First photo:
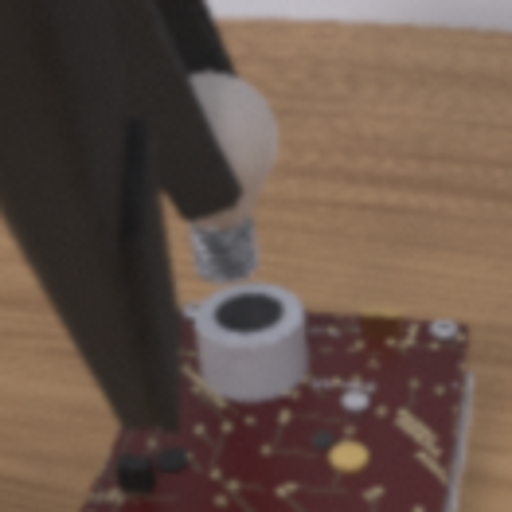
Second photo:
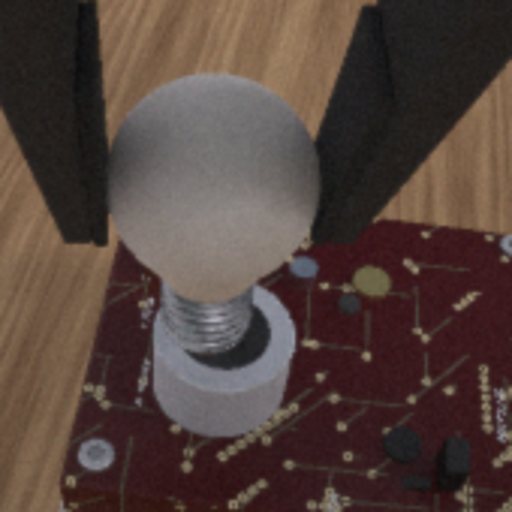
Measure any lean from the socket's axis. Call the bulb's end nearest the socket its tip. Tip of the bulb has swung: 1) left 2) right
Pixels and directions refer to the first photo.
2
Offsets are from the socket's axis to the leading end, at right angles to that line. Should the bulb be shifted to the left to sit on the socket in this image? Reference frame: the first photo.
No
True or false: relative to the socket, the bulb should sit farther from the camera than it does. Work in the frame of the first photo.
False
